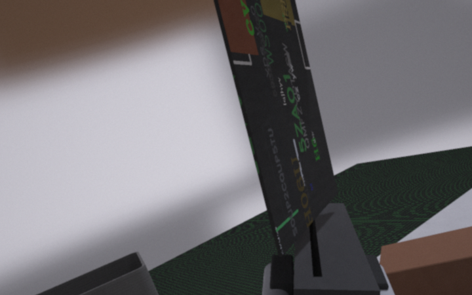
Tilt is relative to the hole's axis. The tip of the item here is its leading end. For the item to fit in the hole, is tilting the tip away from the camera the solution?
Yes
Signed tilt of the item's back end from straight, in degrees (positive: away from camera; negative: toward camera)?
+1.5°
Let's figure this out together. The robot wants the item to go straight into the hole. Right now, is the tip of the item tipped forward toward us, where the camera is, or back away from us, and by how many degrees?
Forward toward us, 1.5 degrees.
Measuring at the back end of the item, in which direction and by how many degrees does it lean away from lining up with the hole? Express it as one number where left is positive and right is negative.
+14.1°
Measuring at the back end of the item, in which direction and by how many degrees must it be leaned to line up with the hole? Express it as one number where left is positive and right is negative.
-14.1°
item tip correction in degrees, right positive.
-14.1
